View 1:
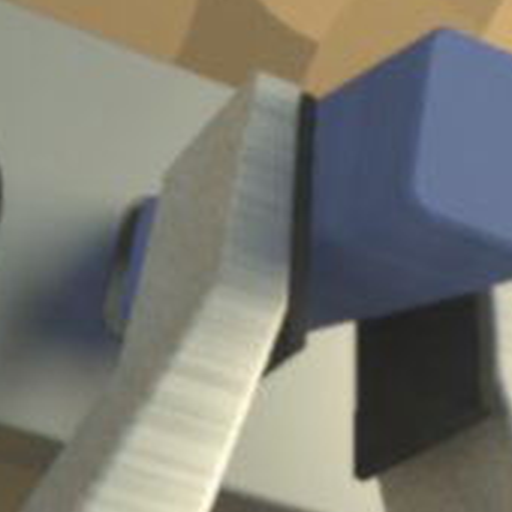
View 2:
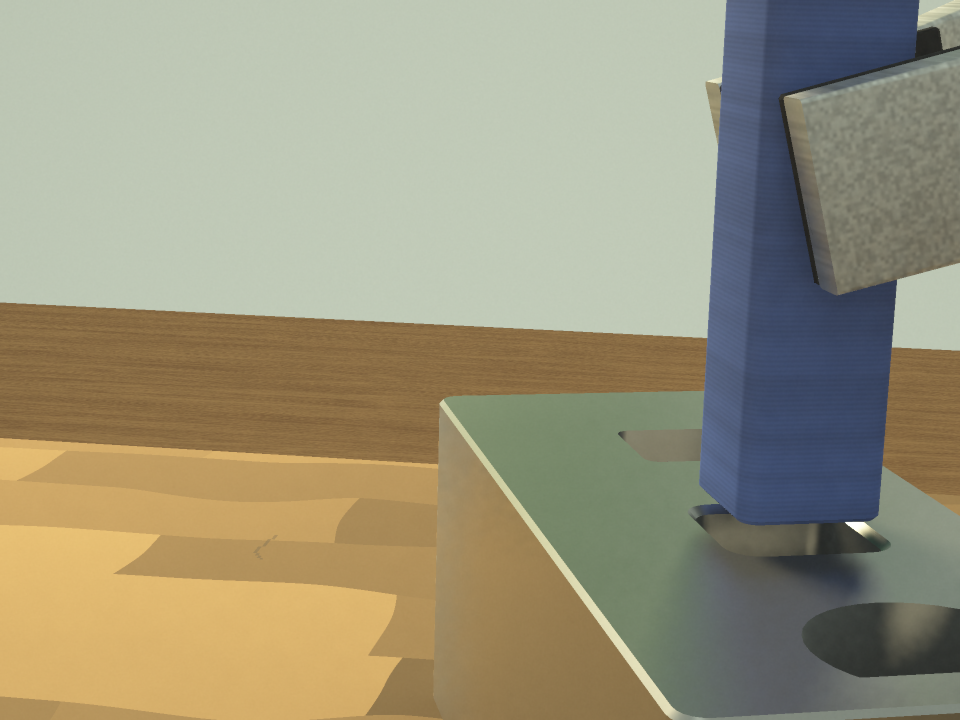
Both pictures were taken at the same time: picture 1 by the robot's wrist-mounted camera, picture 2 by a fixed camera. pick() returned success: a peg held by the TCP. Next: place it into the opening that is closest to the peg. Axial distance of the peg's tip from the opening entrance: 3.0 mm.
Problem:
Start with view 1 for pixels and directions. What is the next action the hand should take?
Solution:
It's lined up and straight, so guide it straight in.
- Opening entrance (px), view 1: (179,281)
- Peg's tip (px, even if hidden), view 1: (189,275)
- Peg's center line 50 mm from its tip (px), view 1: (399,187)
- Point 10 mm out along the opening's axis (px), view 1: (211,268)
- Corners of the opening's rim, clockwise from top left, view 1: (134,196), (252,238), (226,368), (101,328)
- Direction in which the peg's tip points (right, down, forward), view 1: [-0.36, 0.34, 0.87]
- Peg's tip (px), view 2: (786,502)
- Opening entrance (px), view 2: (786,527)
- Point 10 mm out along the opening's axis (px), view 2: (792,443)
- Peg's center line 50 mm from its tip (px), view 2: (816,62)
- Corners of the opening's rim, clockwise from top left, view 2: (689,507), (829,502), (890,548), (739,554)
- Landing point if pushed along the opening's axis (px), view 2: (784,527)
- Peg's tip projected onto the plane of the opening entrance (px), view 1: (180,279)
